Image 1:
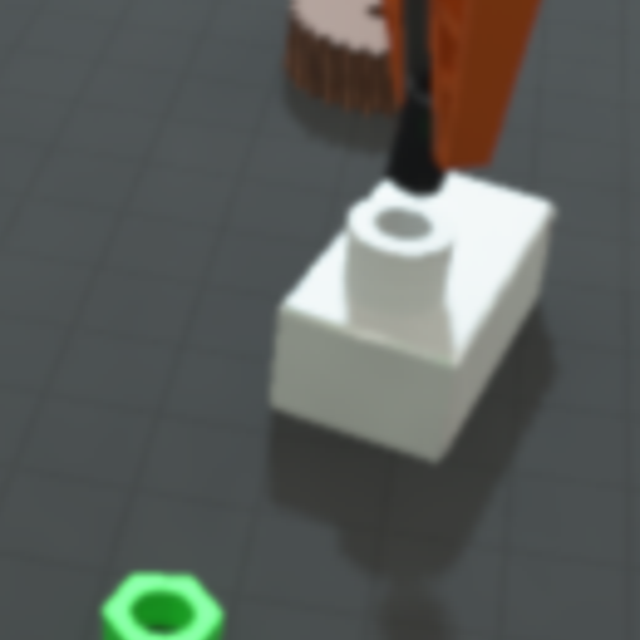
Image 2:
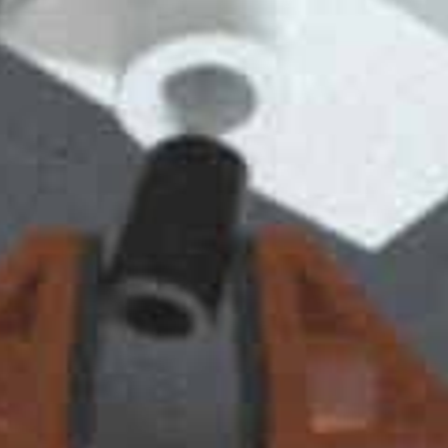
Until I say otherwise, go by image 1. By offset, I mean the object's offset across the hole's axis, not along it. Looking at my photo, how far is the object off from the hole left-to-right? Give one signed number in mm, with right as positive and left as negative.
+1.0 mm
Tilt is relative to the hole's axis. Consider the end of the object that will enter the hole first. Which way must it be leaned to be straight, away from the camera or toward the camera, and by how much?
Toward the camera, 10°
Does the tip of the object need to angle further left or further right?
Further right
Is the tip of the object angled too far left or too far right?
Too far left
